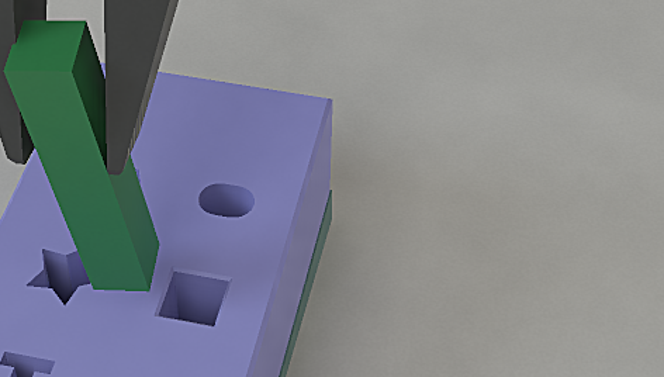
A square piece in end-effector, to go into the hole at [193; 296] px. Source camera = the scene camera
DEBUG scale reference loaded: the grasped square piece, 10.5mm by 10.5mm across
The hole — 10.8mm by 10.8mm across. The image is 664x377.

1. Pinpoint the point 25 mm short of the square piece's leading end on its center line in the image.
(96,182)

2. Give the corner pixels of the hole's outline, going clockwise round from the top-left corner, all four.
(173,269), (228,279), (214,324), (157,313)

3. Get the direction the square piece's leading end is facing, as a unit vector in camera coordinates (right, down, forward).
[0.12, 0.63, 0.77]

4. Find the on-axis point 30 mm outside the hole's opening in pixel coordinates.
(184,189)

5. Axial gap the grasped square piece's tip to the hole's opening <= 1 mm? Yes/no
no

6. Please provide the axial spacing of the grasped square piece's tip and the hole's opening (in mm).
7.6

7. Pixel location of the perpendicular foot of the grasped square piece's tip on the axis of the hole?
(191,271)

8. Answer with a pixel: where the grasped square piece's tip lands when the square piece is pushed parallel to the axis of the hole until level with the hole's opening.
(130,292)

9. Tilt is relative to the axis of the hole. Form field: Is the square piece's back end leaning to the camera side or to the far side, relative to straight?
The back end leans 2° to the camera side.

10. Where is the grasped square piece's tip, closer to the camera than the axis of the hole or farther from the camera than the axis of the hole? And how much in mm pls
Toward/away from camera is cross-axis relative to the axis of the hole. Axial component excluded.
2.8 mm farther

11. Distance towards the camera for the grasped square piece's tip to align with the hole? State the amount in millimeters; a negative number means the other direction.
+2.8

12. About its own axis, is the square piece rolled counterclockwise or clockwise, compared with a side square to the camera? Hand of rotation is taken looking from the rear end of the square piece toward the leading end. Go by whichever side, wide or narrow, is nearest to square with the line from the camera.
clockwise

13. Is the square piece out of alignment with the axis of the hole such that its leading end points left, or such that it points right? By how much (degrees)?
7° right

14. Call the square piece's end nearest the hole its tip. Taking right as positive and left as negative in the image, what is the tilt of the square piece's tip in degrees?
7°

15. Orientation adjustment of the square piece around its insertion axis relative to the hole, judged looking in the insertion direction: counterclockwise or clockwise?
clockwise

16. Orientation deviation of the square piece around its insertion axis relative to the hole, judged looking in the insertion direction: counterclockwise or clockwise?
counterclockwise
